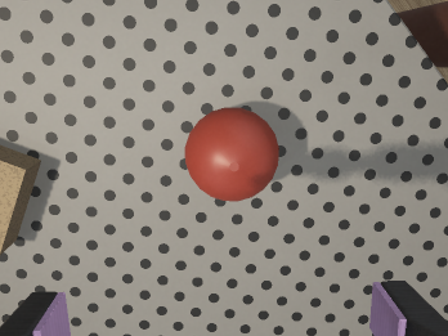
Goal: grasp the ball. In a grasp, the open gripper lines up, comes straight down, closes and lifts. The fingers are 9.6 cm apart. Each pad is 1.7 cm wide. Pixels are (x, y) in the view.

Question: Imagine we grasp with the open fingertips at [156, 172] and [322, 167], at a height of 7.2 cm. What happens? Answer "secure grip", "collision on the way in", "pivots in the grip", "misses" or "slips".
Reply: misses
